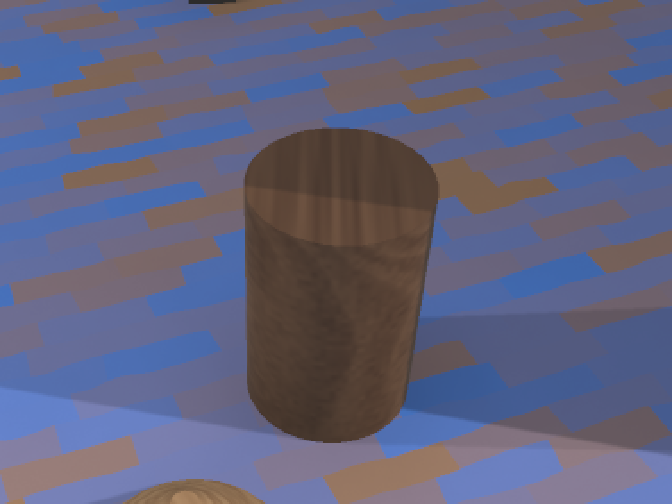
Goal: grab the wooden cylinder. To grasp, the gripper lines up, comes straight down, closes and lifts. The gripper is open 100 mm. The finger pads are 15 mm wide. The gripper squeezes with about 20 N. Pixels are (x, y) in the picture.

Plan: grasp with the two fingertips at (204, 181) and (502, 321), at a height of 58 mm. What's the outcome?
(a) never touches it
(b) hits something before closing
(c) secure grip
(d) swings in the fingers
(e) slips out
c
